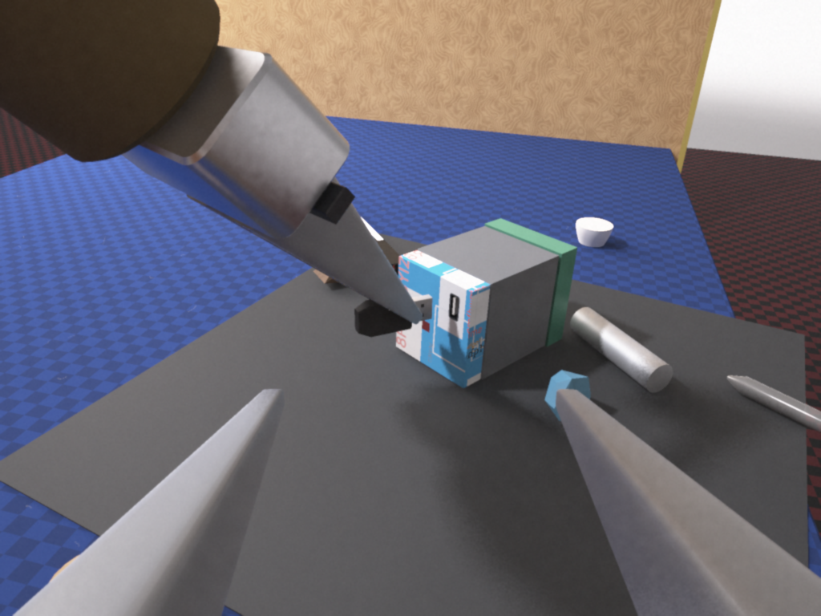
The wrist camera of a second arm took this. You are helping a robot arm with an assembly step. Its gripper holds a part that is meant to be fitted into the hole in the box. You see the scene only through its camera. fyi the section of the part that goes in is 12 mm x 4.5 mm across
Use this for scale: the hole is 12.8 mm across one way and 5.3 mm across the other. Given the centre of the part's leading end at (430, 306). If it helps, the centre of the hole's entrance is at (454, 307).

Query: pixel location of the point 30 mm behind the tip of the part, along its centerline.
(375, 317)

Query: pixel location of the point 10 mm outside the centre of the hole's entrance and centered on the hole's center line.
(440, 313)

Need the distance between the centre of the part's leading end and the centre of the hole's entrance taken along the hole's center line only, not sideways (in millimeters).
9 mm

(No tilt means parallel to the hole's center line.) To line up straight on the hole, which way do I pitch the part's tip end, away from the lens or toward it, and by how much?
Away from the lens, 15.0°

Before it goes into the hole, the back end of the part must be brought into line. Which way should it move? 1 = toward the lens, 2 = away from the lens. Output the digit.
1

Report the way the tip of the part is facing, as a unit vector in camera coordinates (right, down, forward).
[0.91, -0.18, 0.37]

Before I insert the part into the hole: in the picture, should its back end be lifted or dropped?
Dropped

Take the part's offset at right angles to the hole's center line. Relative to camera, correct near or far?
Near

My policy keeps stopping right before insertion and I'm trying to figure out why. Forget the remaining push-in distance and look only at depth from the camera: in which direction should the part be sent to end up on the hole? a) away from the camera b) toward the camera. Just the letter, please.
b

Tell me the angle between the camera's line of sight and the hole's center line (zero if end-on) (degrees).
49.2 degrees

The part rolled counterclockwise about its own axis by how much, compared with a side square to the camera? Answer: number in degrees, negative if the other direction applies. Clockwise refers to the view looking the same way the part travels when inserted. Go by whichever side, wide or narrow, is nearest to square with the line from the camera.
-29.7

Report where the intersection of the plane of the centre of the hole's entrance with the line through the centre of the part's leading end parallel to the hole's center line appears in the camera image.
(443, 301)

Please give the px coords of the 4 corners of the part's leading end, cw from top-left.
(429, 294), (432, 297), (432, 319), (428, 315)
